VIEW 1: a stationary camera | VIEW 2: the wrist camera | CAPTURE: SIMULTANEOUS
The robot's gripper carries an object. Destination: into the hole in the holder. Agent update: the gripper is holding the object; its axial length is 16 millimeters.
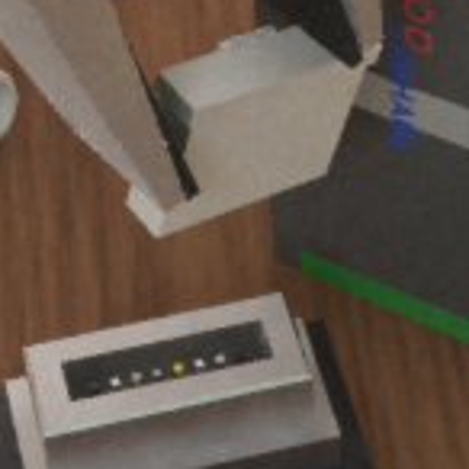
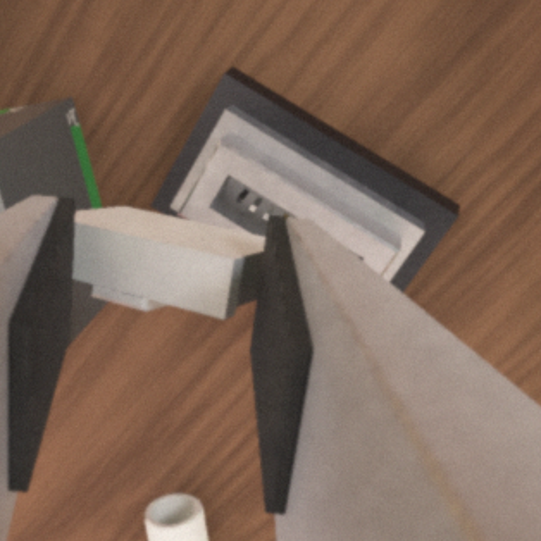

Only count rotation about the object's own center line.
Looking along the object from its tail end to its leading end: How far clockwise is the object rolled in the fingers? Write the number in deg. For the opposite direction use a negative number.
+4
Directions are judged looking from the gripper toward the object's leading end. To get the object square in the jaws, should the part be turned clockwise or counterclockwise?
Counterclockwise
